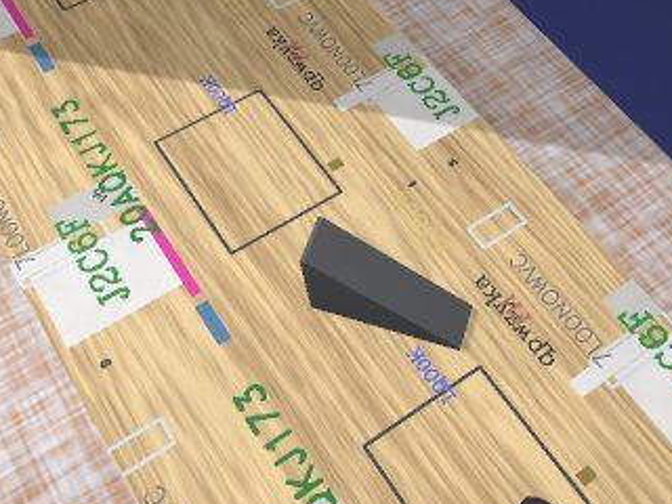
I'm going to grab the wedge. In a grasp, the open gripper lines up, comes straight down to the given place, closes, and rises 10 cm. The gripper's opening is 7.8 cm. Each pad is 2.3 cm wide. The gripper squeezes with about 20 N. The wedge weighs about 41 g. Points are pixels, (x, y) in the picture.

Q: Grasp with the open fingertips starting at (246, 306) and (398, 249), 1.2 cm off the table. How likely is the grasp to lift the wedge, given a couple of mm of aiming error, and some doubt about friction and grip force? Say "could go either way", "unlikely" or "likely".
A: could go either way
